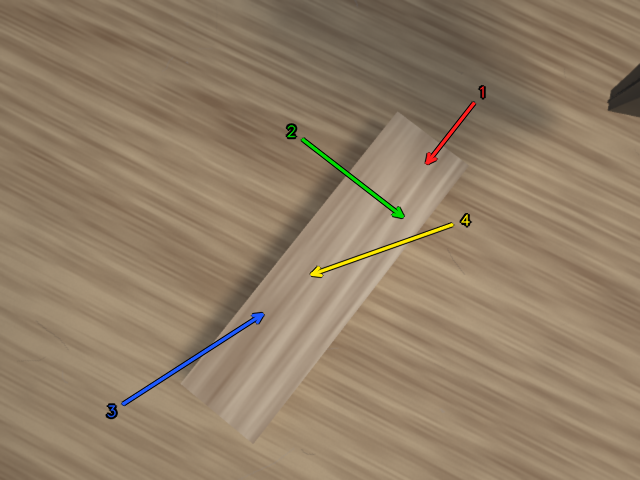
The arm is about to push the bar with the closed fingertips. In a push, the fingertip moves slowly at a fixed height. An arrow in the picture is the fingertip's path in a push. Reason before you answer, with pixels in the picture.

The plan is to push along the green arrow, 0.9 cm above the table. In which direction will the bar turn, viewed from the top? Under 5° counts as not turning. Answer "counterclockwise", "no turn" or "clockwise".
Center of mass: [327, 272]
Path: [303, 139] to [402, 216]
Looking along the push, its line passes 4.6 cm left of the center of mass.
Pushing on the left turns it clockwise.
Answer: clockwise
